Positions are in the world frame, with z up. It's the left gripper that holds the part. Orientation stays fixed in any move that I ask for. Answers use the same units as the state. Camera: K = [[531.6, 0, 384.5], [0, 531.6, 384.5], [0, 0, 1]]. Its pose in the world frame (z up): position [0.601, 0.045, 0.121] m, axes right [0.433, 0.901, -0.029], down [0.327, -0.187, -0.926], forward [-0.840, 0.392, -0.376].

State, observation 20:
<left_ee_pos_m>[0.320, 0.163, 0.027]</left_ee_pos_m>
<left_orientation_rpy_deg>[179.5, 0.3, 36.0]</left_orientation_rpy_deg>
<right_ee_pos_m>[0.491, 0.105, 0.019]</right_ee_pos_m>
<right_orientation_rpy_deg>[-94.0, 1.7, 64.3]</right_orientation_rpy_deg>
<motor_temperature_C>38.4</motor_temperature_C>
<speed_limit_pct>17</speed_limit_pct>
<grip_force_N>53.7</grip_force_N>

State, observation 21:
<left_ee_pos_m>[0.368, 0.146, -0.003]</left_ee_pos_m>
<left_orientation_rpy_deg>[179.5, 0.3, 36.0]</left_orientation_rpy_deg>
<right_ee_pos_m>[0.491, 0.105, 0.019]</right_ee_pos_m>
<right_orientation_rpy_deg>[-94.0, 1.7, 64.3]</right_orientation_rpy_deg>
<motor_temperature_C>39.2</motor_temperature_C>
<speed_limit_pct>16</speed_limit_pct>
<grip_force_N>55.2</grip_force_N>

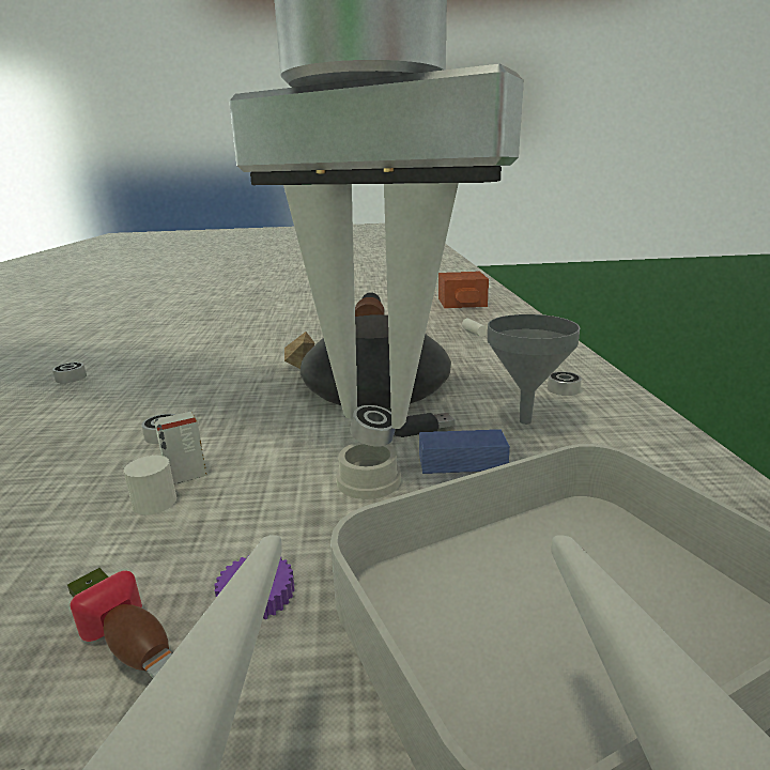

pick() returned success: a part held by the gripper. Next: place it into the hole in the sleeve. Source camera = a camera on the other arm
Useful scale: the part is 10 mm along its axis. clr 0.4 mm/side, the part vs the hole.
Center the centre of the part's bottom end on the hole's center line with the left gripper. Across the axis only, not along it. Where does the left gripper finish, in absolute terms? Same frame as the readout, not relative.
[0.371, 0.142, -0.003]

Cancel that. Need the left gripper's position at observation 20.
[0.320, 0.163, 0.027]
